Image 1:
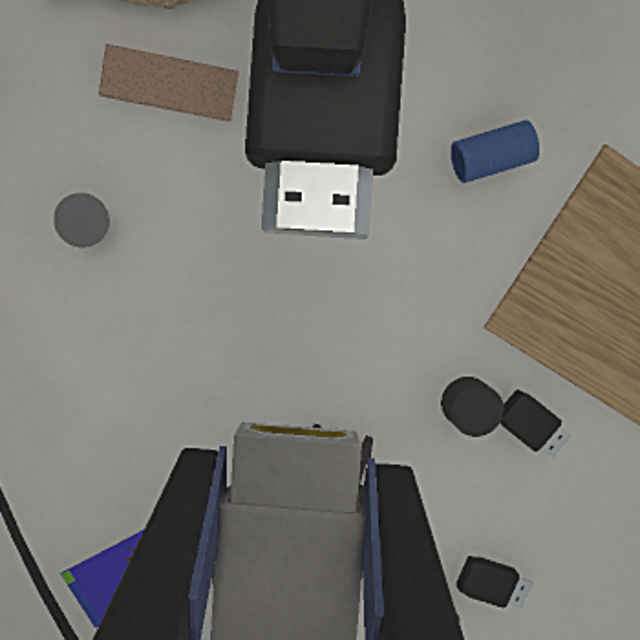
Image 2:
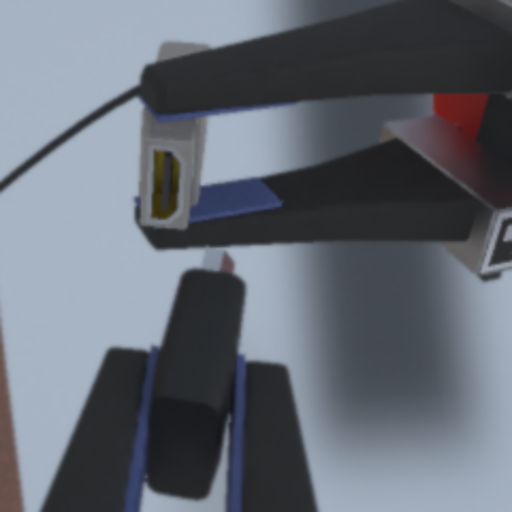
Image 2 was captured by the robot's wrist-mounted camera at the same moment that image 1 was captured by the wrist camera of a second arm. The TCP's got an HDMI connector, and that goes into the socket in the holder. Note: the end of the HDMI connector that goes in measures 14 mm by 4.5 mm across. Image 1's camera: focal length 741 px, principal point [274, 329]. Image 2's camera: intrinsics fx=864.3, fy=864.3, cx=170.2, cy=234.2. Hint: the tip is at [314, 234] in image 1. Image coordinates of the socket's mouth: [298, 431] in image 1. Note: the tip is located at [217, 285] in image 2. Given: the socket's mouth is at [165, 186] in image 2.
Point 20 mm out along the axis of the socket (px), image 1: [308, 296]
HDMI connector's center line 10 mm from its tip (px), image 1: [320, 157]
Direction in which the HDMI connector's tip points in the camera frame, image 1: [-0.07, 1.00, -0.01]
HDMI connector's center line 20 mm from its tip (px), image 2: [197, 374]
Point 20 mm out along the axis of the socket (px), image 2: [154, 248]
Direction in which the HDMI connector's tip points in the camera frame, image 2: [0.18, -0.54, 0.82]
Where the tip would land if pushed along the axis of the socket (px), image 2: [224, 190]
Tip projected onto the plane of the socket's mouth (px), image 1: [298, 448]

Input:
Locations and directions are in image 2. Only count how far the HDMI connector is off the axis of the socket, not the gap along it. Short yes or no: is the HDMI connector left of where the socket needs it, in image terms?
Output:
No
